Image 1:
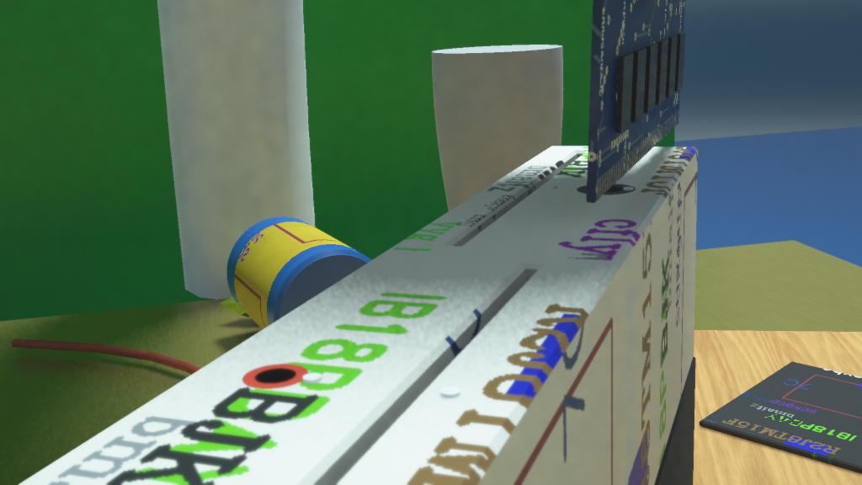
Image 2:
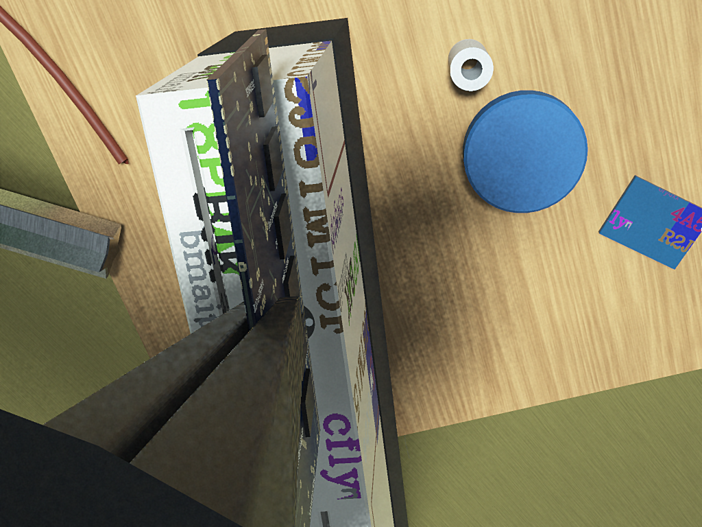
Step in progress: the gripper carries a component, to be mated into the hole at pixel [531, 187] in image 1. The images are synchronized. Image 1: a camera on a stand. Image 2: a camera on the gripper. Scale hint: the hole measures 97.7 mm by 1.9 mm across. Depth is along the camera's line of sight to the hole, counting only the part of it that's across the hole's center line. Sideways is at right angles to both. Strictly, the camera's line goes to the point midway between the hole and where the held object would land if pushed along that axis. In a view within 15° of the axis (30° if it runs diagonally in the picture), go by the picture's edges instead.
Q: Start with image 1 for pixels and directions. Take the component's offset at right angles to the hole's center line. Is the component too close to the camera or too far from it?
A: Too far
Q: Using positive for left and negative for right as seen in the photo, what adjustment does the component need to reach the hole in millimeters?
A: +23.2 mm
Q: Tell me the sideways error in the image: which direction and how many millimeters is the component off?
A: Right, 23.2 mm
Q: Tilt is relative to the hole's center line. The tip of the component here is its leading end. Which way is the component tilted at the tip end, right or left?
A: Left
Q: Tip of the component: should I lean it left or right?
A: Right.
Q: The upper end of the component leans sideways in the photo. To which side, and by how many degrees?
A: Right, 2°
